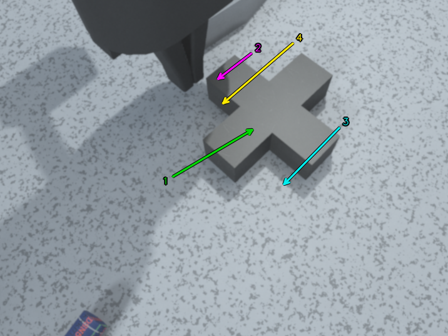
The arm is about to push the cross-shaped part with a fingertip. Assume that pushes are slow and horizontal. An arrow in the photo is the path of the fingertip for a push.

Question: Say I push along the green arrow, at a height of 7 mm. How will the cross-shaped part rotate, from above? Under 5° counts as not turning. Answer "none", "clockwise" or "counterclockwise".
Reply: none
